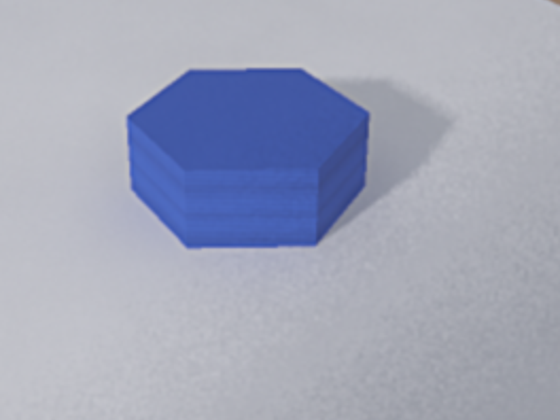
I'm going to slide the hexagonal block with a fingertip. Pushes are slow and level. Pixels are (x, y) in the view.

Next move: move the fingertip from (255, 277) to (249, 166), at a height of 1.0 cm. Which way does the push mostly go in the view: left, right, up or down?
up

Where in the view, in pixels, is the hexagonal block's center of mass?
(248, 152)

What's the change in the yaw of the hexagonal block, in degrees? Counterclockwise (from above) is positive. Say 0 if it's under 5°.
0
